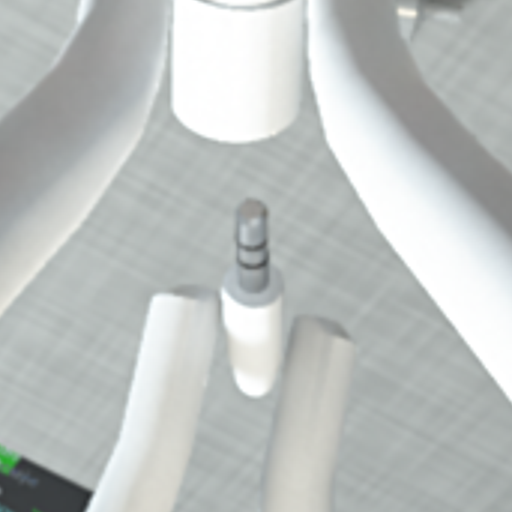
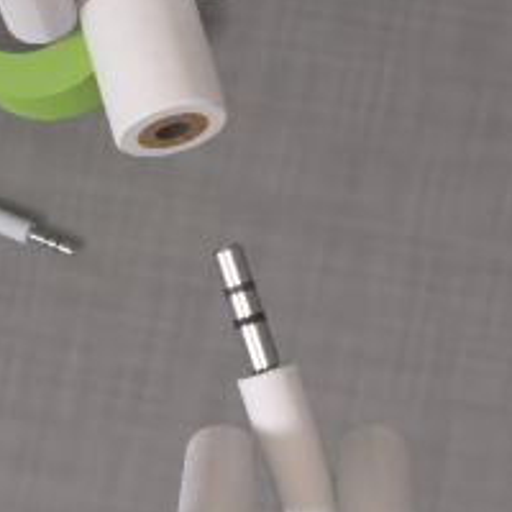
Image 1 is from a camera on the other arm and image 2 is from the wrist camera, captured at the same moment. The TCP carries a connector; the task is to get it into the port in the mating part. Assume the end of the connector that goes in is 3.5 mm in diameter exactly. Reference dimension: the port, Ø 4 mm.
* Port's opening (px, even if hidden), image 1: (236, 105)
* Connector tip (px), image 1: (251, 209)
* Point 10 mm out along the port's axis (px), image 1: (234, 185)
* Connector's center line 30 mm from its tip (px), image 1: (255, 357)
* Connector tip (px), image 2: (225, 246)
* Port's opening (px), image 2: (173, 131)
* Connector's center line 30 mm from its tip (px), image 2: (312, 508)
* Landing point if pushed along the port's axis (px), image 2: (190, 129)
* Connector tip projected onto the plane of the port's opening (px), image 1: (255, 101)

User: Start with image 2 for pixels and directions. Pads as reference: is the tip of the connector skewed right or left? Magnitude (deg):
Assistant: Left, 18 deg

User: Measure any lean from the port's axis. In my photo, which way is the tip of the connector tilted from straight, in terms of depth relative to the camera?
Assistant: Toward the camera

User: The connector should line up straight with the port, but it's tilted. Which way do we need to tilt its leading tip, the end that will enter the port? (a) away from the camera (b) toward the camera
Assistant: a

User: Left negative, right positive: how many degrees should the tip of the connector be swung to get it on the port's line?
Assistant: 2°

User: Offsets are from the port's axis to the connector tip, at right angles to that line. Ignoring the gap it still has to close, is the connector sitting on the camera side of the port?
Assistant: No

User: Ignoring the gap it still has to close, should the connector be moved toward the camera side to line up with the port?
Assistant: Yes
